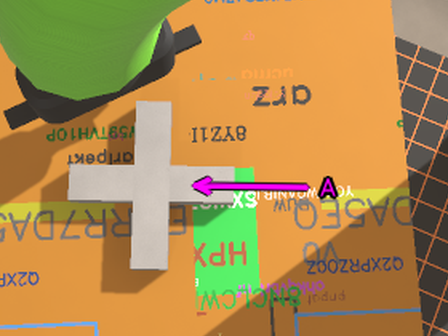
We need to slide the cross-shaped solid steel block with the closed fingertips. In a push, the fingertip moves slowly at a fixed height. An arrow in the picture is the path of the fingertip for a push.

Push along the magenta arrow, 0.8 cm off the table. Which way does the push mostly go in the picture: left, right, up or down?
left

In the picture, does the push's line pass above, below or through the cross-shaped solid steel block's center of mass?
Through it

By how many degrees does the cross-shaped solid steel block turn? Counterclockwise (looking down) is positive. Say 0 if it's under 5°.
0
